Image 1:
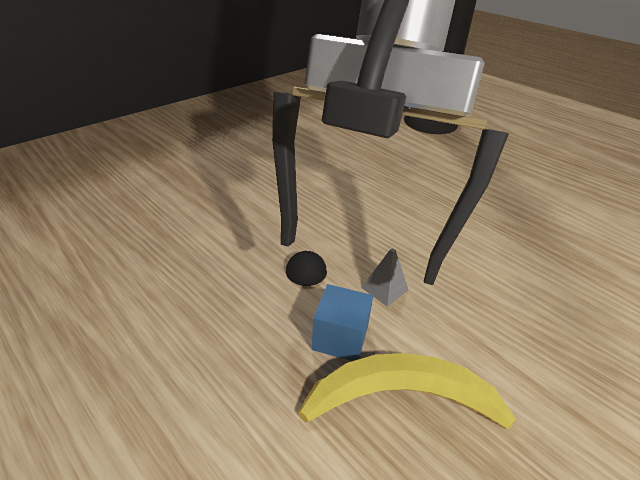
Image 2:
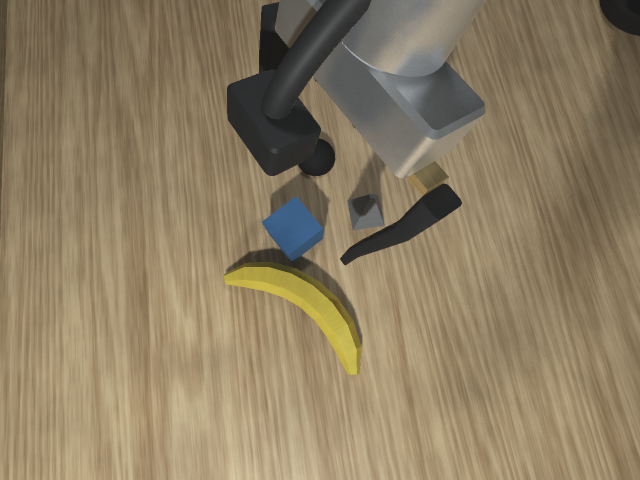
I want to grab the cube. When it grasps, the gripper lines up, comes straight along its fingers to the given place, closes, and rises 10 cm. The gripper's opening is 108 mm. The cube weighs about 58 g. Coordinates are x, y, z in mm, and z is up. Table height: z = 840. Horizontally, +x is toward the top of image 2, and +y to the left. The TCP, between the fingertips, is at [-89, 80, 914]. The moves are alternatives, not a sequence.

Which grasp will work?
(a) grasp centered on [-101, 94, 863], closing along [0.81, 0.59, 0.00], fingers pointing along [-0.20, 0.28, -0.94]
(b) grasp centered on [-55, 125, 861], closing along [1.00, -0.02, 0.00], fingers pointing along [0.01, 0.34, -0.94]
(a)

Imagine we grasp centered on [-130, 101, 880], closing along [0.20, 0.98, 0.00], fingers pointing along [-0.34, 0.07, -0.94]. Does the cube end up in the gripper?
No.

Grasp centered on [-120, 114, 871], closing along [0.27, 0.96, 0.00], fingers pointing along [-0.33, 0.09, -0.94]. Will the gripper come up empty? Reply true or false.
true

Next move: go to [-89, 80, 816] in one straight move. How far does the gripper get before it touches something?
About 71 mm

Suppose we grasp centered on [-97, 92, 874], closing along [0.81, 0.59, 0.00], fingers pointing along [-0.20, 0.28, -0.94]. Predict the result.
It's held firmly, and lifts cleanly.
